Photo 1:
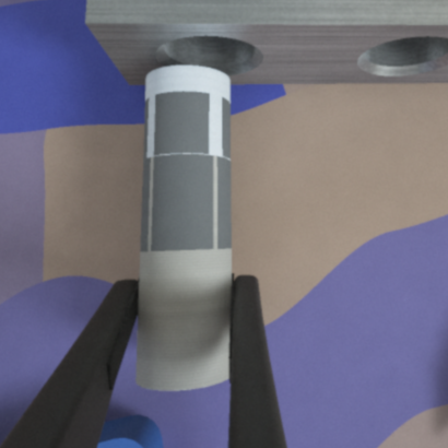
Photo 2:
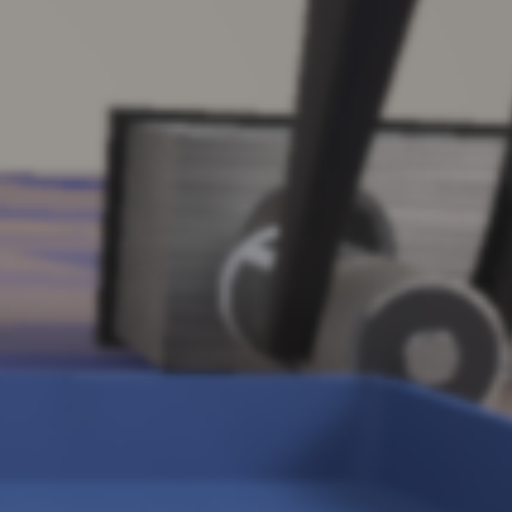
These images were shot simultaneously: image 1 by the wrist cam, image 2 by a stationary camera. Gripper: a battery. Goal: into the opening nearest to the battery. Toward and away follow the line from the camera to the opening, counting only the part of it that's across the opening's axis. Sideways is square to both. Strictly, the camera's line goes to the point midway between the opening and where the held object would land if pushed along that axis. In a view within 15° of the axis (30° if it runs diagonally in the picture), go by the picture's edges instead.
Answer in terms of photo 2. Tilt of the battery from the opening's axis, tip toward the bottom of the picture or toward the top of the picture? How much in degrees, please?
0°

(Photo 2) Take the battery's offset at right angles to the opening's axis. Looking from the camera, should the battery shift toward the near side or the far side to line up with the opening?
Far side

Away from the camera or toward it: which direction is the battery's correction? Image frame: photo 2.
Away from the camera.
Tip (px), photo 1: (188, 79)
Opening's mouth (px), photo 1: (210, 58)
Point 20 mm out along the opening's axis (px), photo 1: (210, 137)
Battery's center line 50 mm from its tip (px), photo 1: (186, 283)
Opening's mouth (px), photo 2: (316, 255)
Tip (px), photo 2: (283, 292)
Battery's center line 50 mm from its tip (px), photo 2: (380, 336)
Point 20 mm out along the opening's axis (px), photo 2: (353, 269)
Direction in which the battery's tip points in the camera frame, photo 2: [-0.05, -0.13, 0.99]
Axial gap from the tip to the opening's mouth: 3.2 mm
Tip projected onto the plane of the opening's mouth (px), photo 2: (278, 289)
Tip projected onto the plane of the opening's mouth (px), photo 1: (188, 67)

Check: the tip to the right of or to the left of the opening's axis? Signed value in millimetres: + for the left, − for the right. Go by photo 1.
5.3
